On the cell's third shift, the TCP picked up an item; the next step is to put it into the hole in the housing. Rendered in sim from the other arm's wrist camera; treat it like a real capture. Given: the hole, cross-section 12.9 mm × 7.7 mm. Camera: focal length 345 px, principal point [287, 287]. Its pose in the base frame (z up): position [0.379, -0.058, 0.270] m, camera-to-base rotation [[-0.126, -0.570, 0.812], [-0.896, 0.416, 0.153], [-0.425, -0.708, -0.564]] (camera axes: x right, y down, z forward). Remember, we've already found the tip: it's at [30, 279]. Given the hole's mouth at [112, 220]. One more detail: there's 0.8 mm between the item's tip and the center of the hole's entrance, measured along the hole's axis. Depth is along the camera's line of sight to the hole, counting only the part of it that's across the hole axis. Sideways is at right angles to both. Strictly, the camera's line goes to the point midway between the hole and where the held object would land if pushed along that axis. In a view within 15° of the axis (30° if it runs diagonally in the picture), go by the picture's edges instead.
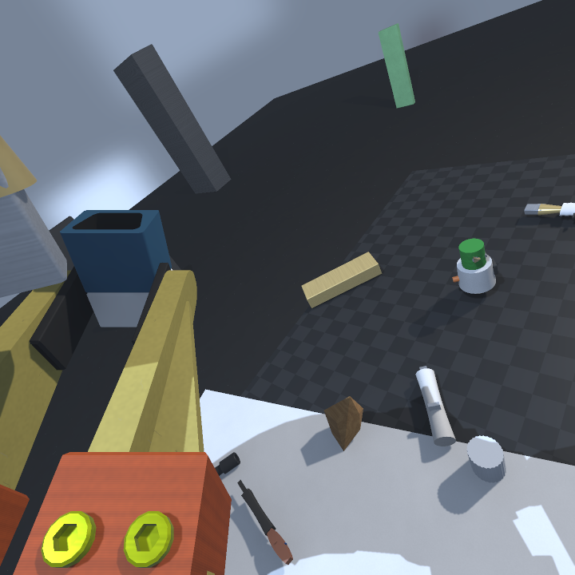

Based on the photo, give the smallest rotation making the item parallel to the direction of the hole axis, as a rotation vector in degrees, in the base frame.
[8, -1, 0]

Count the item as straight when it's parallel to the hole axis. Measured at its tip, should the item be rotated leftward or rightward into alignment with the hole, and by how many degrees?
Leftward, 6°

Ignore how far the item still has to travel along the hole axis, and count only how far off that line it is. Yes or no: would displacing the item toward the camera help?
No

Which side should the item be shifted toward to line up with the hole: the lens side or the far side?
the far side

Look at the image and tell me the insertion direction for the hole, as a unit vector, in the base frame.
[0.02, 0.43, -0.90]

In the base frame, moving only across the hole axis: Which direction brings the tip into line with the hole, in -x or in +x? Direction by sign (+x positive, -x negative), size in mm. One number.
+21.2

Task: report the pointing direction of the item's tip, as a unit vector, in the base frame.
[0.00, 0.30, -0.95]

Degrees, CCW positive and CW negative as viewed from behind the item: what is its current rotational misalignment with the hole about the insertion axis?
15°

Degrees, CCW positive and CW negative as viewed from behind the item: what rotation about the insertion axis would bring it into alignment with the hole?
-15°
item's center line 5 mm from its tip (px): [9, 250]
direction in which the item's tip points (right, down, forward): [0.14, 0.80, 0.58]
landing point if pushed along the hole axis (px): [32, 284]
